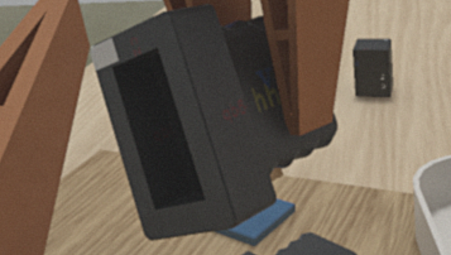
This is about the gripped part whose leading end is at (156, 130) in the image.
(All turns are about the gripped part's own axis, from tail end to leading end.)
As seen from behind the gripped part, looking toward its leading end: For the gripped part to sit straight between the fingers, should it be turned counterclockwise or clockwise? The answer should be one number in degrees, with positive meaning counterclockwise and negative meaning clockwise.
15
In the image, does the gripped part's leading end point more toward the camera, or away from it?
toward
